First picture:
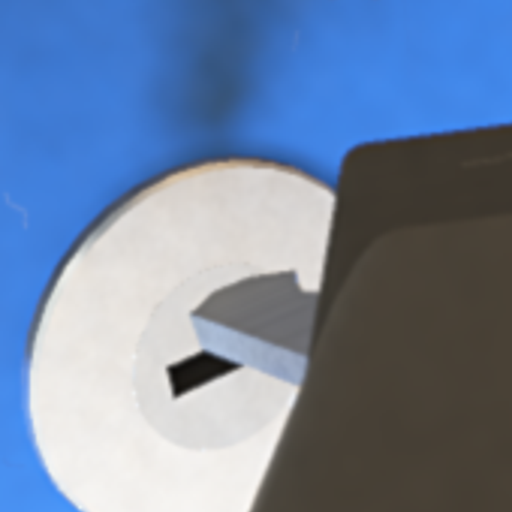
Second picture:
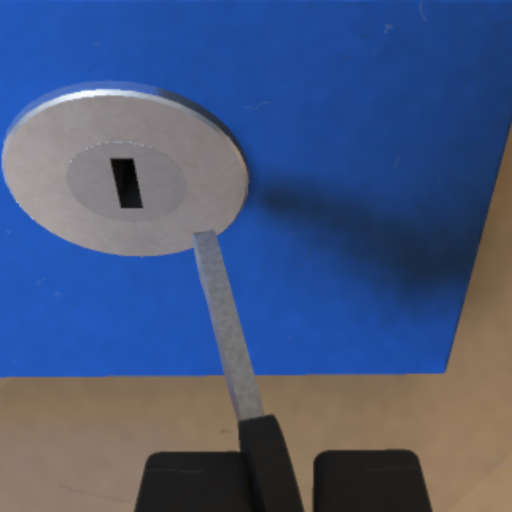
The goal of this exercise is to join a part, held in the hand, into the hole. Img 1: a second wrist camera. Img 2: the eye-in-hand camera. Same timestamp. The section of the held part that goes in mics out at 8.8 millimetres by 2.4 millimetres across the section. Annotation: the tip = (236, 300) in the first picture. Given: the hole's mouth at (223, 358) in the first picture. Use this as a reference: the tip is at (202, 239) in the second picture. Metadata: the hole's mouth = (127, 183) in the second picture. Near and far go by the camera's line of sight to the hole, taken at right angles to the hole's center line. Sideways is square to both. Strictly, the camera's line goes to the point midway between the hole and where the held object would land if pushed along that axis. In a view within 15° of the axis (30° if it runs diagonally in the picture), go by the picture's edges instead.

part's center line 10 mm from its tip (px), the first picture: (296, 320)
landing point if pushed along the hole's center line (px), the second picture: (204, 169)
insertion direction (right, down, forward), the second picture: [-0.02, -0.91, 0.42]
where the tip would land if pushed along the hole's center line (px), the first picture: (162, 255)

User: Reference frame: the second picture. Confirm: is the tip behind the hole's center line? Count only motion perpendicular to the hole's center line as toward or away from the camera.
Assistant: no

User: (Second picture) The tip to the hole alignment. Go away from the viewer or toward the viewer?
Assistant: away
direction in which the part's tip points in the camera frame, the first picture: [-0.52, -0.13, 0.84]
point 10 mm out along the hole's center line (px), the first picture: (292, 403)

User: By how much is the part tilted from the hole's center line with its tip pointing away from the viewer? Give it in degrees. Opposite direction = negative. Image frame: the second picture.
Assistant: 6
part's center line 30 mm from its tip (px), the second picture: (258, 452)

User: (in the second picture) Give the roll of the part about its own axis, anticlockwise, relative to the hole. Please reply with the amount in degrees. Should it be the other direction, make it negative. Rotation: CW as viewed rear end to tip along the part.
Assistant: 0
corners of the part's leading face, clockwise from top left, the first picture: (213, 290), (248, 276), (259, 309), (224, 323)
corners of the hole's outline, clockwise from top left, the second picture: (109, 158), (133, 158), (143, 208), (120, 208)

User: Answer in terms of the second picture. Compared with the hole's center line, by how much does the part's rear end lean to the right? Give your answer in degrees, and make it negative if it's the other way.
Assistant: 12
